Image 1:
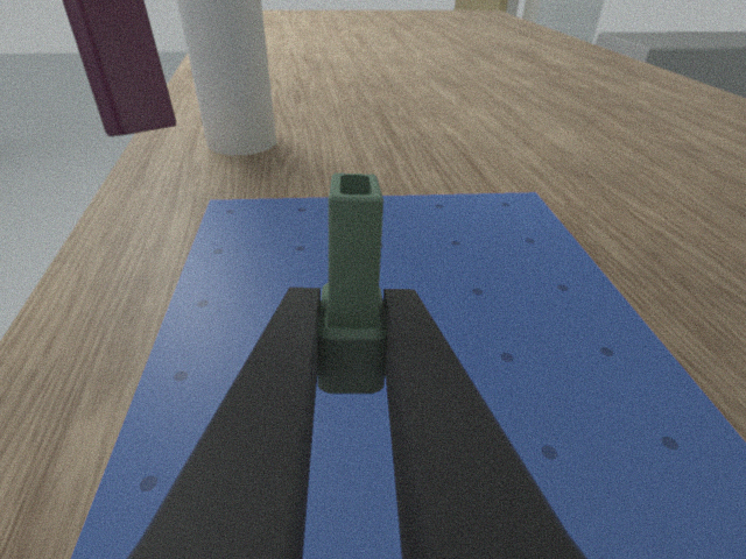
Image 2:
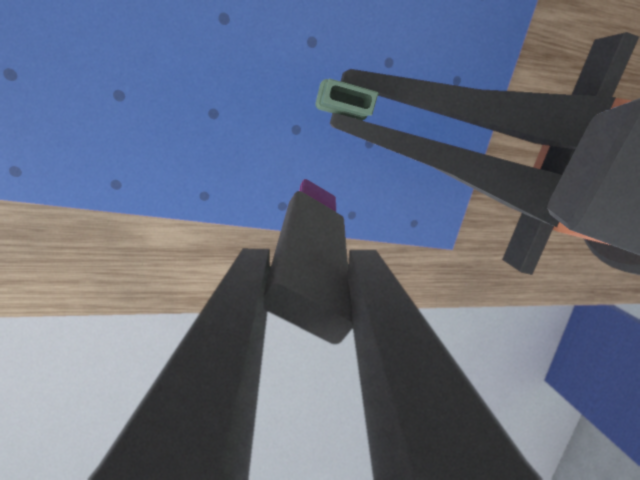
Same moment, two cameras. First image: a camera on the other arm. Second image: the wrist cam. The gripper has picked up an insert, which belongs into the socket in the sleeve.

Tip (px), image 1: [144, 131]
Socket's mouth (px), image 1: [355, 184]
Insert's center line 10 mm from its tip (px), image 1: [120, 47]
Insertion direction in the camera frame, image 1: [-0.04, 0.91, 0.41]
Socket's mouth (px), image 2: [350, 97]
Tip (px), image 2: [318, 191]
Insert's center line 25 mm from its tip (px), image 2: [315, 224]
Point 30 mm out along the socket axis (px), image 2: [366, 90]
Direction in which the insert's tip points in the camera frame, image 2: [0.03, -0.43, 0.90]
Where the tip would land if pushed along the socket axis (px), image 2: [317, 187]
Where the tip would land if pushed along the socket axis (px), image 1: [151, 173]

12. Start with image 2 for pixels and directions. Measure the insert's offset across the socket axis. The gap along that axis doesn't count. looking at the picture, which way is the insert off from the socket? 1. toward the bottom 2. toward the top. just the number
1

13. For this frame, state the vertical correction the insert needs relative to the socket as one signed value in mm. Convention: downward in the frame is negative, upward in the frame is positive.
+26 mm

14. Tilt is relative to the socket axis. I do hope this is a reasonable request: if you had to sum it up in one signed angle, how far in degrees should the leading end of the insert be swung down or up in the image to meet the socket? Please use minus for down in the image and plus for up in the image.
-8°

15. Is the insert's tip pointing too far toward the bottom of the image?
No

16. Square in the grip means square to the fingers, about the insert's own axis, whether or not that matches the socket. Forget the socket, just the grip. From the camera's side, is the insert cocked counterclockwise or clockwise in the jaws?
clockwise

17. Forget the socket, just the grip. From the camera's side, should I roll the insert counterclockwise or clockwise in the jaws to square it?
counterclockwise

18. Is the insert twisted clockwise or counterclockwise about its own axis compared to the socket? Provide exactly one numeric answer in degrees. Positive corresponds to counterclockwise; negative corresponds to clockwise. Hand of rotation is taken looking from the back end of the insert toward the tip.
-17

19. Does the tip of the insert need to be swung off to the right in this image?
No.

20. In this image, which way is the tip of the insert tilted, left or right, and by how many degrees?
Right, 4 degrees
